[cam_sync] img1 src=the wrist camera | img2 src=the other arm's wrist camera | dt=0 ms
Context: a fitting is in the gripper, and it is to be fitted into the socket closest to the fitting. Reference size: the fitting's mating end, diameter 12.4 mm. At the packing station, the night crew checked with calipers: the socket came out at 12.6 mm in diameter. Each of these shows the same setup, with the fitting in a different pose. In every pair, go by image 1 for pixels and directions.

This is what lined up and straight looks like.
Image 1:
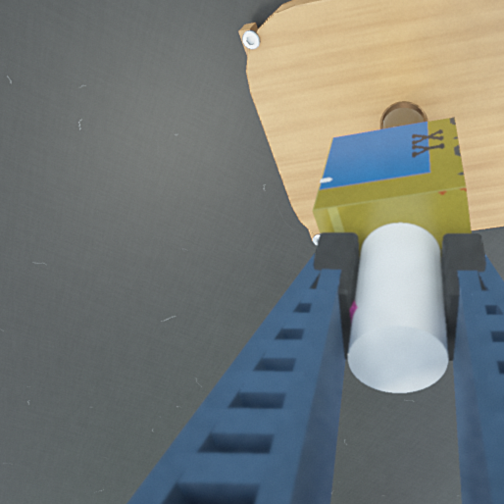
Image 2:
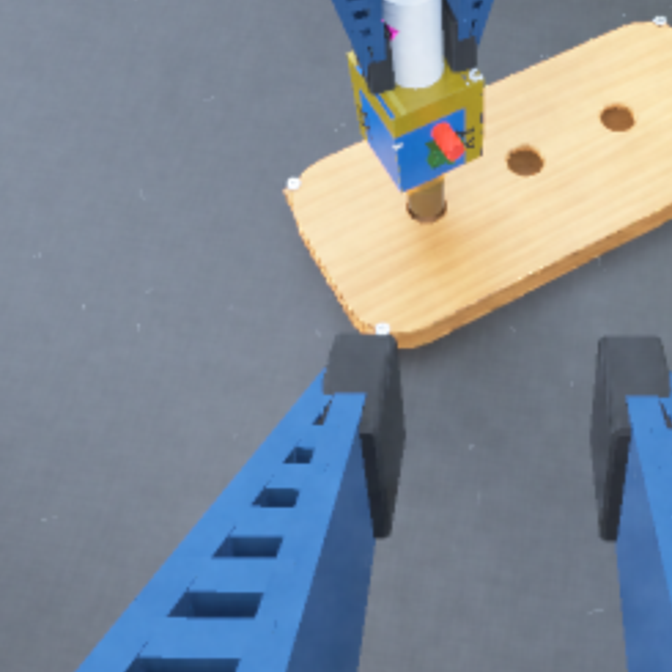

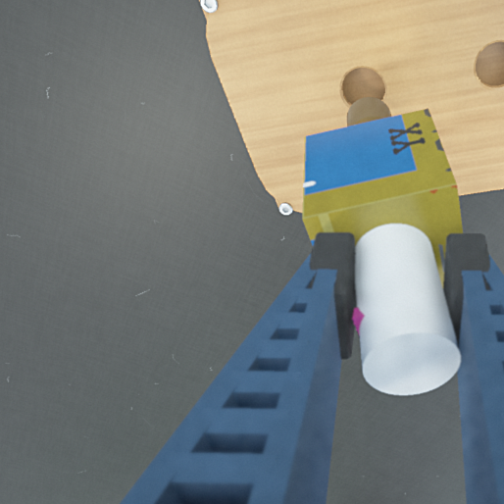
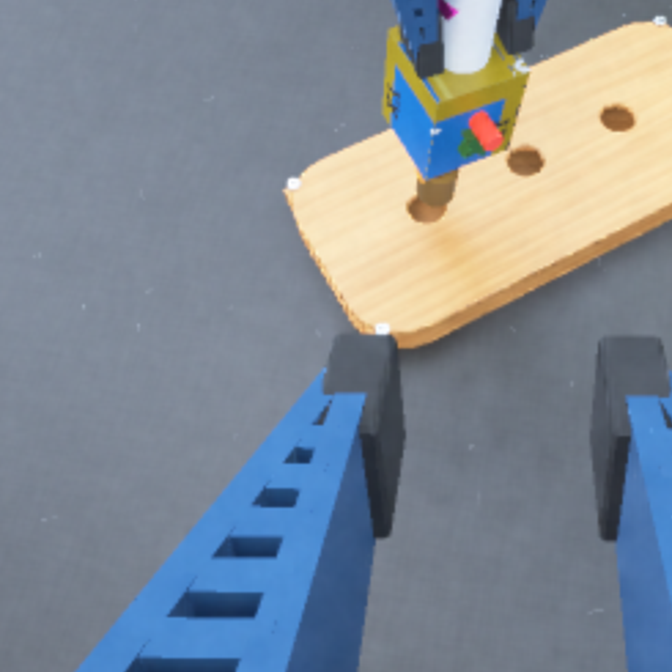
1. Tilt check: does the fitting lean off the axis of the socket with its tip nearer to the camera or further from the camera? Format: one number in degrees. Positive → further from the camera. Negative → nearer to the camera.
-1
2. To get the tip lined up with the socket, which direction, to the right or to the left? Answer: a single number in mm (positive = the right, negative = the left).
-3
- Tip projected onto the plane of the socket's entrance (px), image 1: [371, 102]
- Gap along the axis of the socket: 11 mm

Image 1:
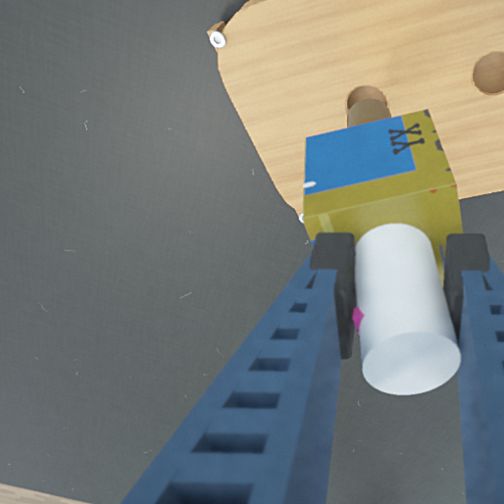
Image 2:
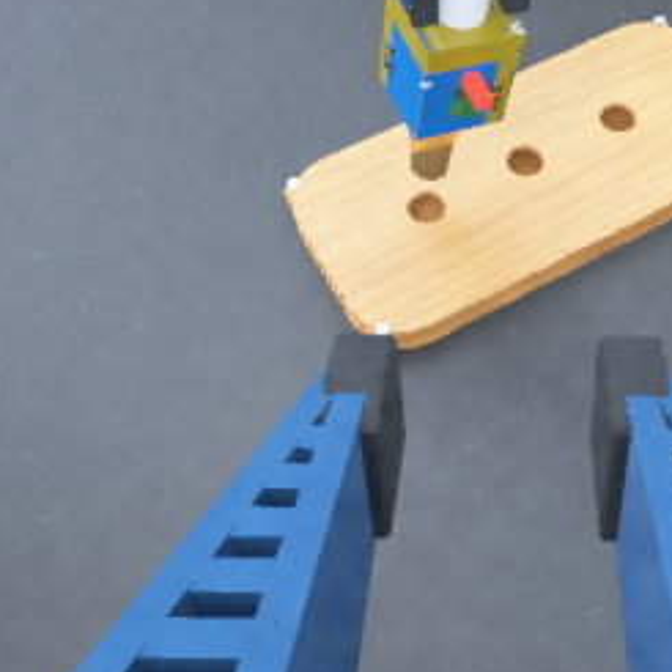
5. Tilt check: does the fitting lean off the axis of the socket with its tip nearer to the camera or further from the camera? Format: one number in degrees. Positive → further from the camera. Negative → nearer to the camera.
3
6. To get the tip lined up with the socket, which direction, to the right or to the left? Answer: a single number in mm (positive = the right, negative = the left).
-1
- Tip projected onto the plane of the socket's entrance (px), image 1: [374, 95]
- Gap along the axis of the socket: 16 mm

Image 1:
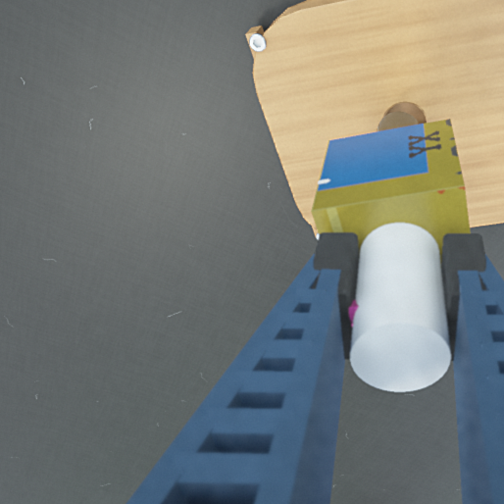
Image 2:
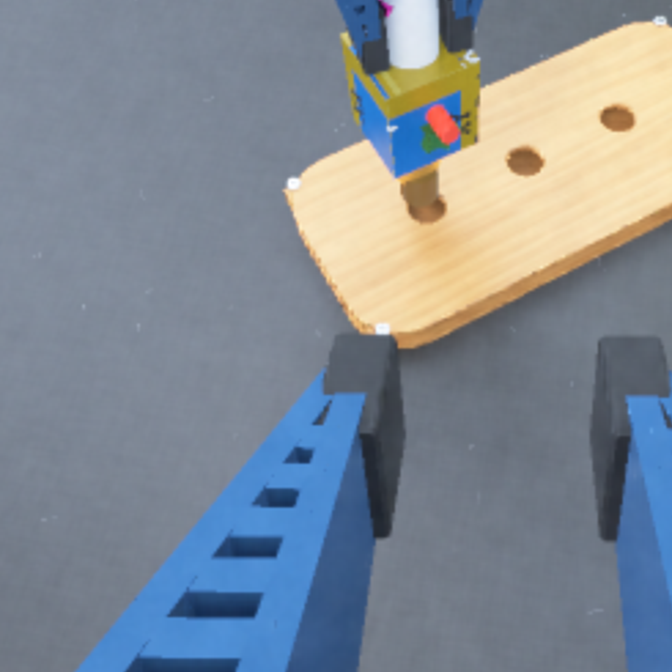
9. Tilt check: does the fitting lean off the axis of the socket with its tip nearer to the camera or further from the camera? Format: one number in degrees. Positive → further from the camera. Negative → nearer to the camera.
1
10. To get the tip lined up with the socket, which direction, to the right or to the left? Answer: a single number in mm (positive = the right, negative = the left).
2
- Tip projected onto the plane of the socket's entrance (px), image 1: [399, 121]
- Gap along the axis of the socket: 7 mm

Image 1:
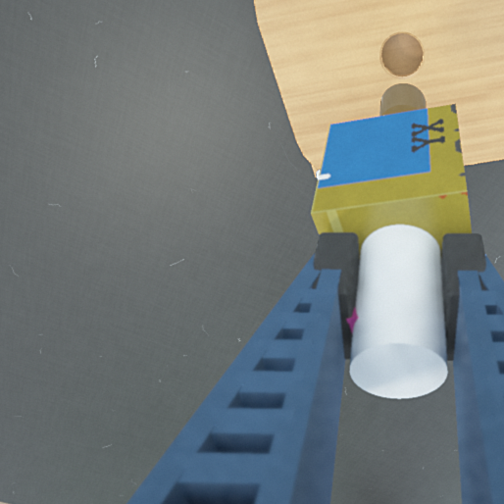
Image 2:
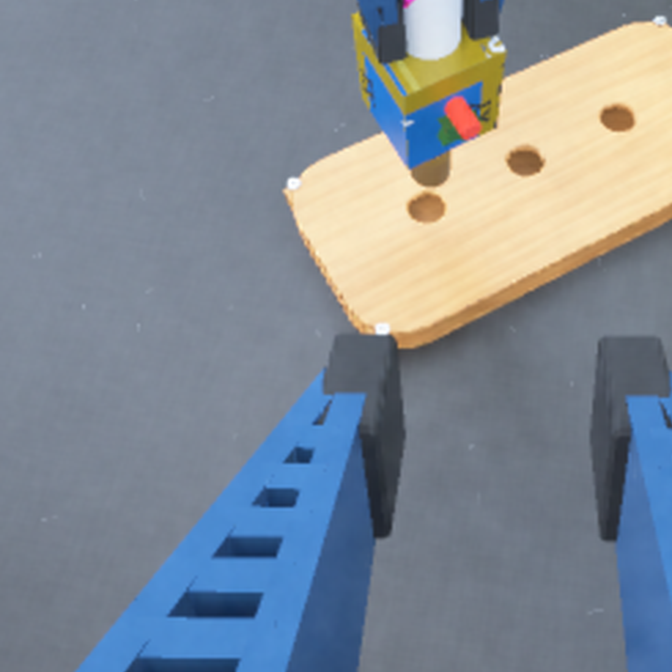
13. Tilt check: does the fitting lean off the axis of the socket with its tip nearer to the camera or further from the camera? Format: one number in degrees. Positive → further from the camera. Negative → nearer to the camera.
-7
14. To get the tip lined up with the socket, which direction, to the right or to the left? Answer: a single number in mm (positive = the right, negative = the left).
-1
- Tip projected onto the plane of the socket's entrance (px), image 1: [404, 74]
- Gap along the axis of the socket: 25 mm

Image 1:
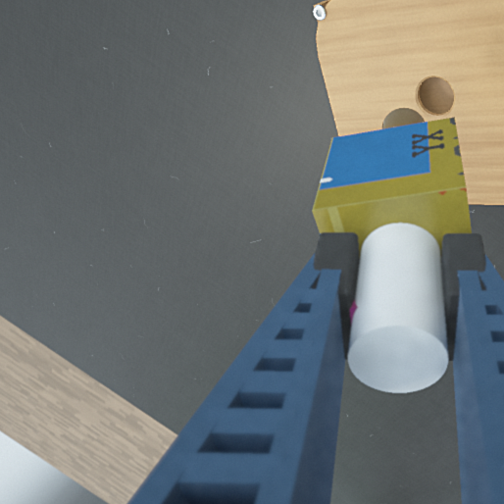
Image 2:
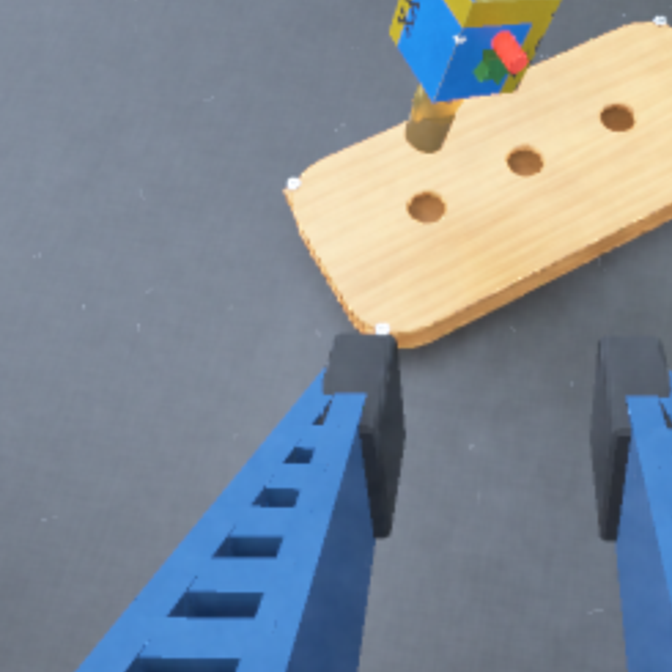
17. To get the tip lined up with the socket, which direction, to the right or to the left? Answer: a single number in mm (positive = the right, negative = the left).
-1
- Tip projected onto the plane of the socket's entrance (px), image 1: [438, 91]
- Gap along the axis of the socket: 31 mm
